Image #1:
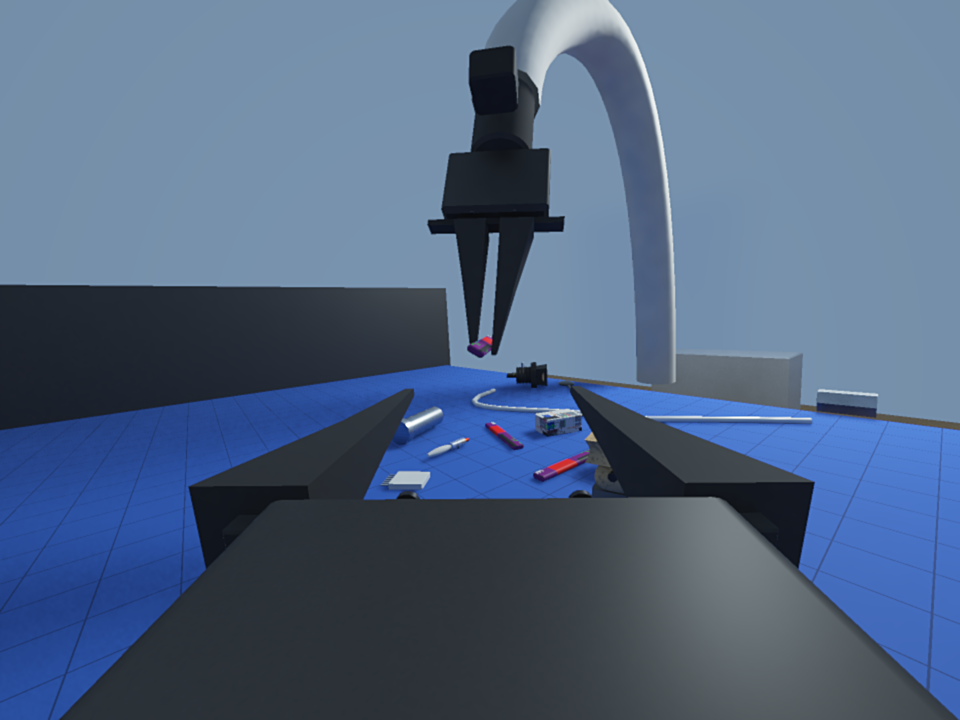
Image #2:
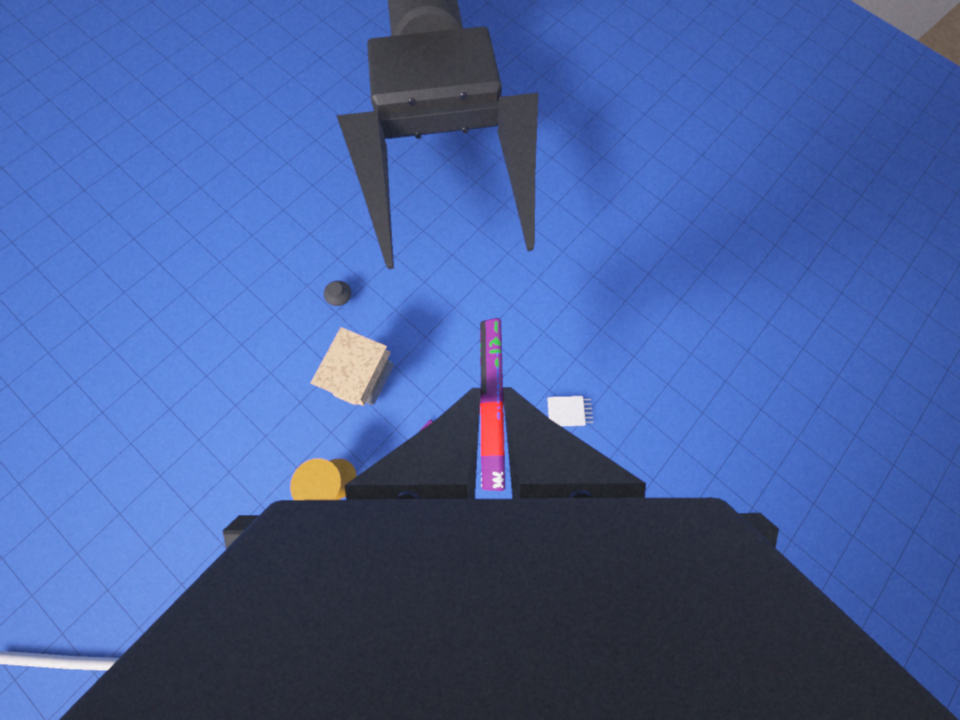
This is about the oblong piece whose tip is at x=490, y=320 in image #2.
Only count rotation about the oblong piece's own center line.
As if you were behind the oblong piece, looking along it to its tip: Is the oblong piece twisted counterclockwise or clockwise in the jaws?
counterclockwise

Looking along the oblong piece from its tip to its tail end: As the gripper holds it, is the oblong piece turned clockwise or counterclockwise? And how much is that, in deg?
clockwise, 29°
